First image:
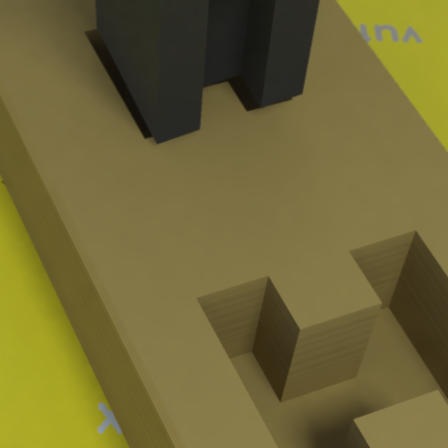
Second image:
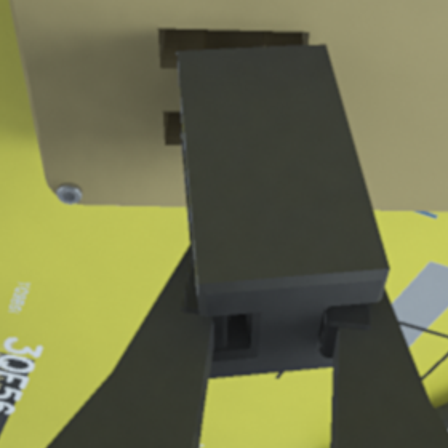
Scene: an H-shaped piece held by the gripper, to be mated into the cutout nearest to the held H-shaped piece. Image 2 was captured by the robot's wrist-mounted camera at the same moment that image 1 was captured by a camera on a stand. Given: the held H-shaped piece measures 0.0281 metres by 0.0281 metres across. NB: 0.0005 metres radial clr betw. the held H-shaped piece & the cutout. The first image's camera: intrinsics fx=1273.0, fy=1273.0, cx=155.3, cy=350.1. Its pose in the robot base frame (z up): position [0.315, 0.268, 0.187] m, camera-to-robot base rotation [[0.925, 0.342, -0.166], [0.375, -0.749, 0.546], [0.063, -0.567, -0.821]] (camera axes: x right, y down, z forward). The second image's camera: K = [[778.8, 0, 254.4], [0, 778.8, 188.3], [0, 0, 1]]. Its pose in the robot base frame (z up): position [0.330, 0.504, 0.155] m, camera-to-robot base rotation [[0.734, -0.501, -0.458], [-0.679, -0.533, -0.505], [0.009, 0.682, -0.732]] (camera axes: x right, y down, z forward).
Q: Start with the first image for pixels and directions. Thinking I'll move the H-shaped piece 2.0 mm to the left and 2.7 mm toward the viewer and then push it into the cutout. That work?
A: Not yet. That move goes the wrong way. Tilt the H-shaped piece's back end 2.2 deg to the right and 8.9 deg away from the viewer, pivoting on its tip. Move the H-shaped piece 2.0 mm to the left and 2.7 mm away from the viewer. Then push it straight in.

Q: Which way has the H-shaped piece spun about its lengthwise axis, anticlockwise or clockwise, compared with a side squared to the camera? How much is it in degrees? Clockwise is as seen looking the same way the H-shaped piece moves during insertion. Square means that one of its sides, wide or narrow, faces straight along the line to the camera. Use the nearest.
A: 26.7 deg anticlockwise
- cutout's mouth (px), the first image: [186, 65]
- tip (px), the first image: [197, 63]
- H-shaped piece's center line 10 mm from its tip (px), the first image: [200, 27]
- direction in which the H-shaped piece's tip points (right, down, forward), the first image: [-0.01, 0.44, 0.90]
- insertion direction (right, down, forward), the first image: [-0.06, 0.57, 0.82]
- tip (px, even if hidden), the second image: [249, 99]
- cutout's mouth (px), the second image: [232, 91]
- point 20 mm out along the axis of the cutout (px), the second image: [231, 155]
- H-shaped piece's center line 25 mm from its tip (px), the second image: [265, 193]
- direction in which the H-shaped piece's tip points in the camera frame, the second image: [-0.12, -0.75, 0.65]
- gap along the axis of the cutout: 3.1 mm
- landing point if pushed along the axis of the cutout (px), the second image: [249, 90]
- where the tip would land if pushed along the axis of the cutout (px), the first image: [196, 76]
